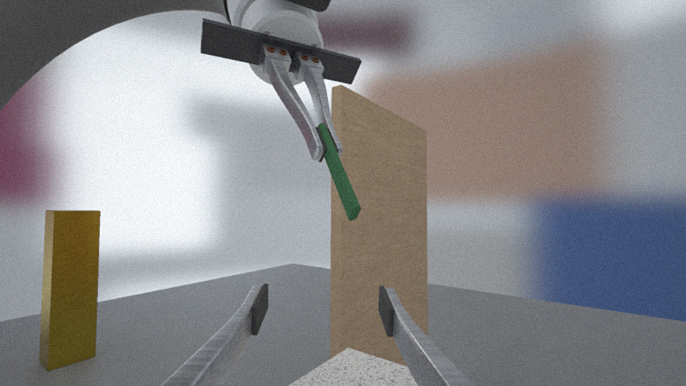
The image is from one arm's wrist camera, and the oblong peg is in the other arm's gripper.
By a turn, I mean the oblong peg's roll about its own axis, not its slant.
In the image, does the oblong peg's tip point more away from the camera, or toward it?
Toward

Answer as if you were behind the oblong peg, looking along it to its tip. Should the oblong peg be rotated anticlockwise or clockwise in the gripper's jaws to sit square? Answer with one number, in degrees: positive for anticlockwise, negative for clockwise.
7
